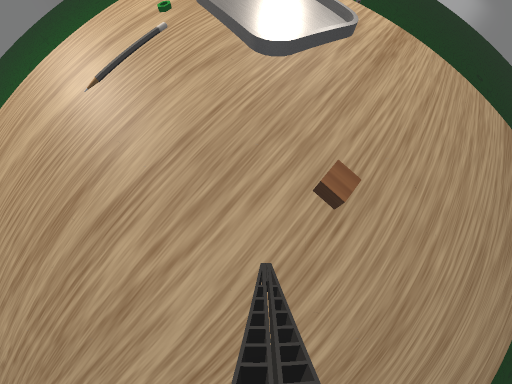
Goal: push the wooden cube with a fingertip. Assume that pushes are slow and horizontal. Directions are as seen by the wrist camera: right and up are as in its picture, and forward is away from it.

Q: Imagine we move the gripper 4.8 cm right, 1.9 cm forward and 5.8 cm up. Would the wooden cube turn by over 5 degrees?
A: Yes.

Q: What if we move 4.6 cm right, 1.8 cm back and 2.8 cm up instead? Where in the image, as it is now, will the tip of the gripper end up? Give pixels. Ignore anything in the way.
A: (343, 230)
